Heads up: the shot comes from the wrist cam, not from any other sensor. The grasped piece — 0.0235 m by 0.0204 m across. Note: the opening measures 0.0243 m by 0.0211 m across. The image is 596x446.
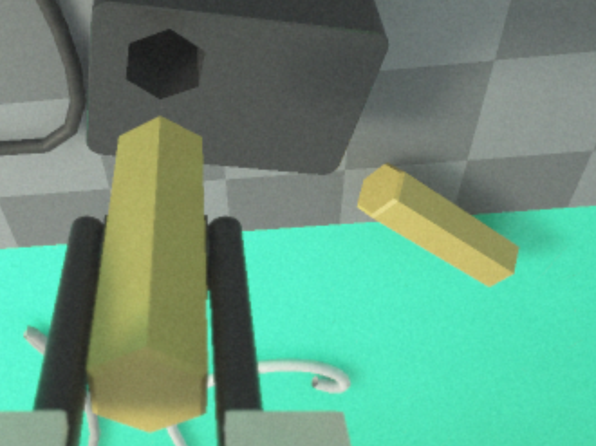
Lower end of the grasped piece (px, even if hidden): [161, 154]
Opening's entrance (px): [164, 65]
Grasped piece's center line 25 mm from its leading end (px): [157, 216]
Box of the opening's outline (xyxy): [126, 30, 204, 98]
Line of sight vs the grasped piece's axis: 34°
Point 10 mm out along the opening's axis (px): [164, 88]
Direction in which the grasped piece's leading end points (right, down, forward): [0.01, -0.64, 0.77]
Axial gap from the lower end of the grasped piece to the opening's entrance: 34.0 mm
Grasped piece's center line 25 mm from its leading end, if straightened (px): [159, 229]
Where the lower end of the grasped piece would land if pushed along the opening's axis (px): [162, 71]
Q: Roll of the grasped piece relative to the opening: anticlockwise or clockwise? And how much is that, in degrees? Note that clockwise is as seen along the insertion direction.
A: 7° anticlockwise
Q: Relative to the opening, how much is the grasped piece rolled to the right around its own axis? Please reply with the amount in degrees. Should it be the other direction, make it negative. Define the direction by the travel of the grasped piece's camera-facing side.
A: -7
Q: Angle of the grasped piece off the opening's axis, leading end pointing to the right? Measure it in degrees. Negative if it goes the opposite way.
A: 1
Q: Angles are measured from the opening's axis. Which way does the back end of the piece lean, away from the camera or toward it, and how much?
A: Toward the camera, 9 degrees.
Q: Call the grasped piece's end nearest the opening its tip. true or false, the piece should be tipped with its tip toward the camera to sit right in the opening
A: true
